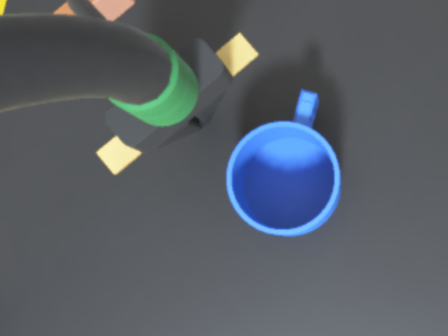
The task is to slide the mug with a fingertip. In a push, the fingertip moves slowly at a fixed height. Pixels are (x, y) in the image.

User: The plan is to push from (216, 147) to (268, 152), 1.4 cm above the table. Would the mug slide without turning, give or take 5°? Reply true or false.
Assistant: false

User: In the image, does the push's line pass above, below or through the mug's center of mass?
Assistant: Above it

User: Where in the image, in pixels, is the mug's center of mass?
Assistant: (289, 174)
